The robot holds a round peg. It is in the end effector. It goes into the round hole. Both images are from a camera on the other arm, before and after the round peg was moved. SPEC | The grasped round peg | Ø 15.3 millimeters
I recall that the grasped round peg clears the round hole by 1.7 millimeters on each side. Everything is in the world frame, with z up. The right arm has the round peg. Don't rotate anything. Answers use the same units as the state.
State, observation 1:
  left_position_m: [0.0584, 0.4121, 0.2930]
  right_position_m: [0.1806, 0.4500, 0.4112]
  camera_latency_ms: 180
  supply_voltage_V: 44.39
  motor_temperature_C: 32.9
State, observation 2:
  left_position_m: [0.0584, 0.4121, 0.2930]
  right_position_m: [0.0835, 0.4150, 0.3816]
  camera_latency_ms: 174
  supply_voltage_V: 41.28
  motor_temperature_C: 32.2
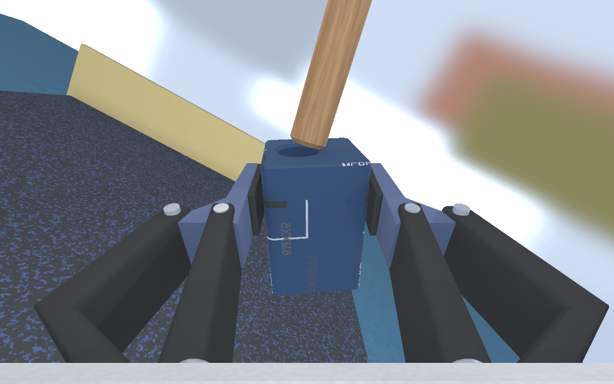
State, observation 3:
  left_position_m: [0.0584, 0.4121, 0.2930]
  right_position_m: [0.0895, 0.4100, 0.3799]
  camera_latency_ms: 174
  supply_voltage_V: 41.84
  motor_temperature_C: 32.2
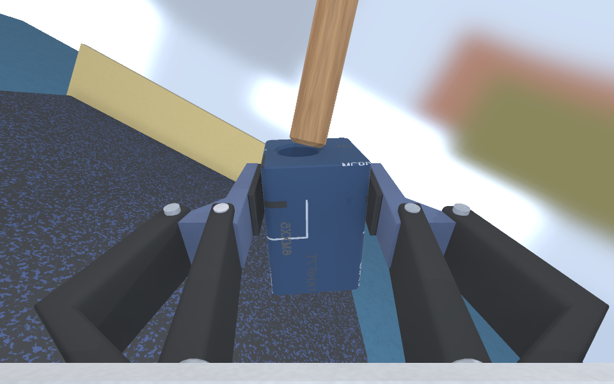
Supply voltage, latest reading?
41.84 V
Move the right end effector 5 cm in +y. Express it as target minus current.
[0.0000, 0.0500, 0.0000]
